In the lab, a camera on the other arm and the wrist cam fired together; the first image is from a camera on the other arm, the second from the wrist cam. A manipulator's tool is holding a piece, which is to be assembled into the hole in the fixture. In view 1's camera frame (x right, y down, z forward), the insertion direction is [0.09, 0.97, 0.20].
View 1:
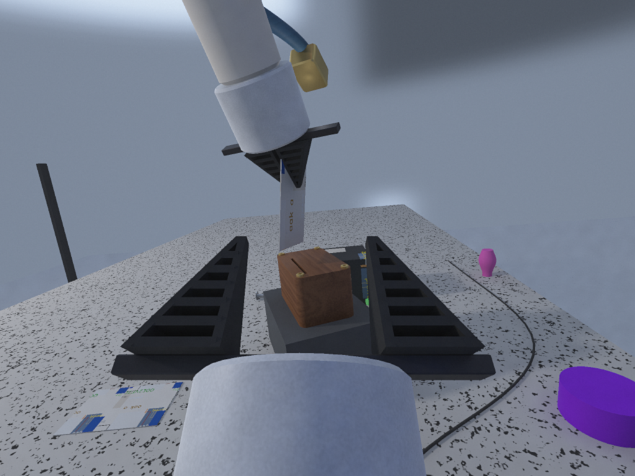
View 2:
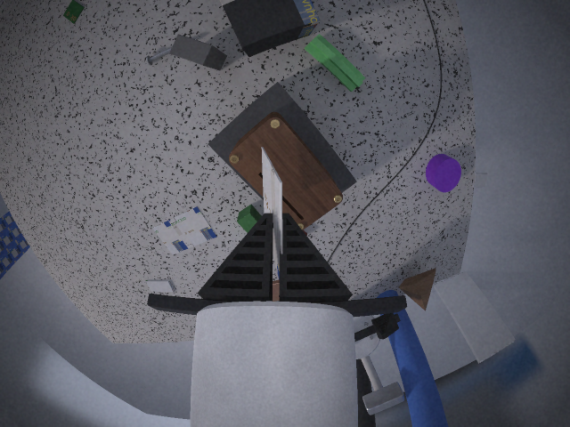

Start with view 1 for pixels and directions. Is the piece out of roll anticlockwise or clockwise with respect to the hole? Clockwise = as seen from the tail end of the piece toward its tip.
Clockwise
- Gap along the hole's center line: 13.9 mm
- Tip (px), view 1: (292, 246)
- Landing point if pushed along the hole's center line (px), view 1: (293, 259)
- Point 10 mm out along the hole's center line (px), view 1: (297, 255)
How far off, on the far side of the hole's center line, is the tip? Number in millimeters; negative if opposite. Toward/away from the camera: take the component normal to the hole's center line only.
23.4
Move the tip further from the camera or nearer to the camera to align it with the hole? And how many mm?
23.4 mm nearer
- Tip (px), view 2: (263, 182)
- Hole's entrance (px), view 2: (282, 197)
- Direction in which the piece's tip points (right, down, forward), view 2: [-0.17, -0.41, 0.89]
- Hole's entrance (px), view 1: (298, 265)
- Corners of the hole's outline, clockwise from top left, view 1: (290, 258), (292, 258), (307, 273), (304, 273)
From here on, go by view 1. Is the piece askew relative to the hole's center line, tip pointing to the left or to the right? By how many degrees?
8 degrees left
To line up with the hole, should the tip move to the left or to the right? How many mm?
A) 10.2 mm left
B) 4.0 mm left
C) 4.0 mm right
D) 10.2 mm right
C
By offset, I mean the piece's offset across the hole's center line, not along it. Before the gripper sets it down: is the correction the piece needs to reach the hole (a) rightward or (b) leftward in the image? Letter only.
a
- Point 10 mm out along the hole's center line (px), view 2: (282, 202)
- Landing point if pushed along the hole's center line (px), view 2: (263, 176)
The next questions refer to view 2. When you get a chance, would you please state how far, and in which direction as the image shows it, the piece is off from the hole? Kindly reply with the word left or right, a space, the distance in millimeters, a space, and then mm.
left 14.6 mm
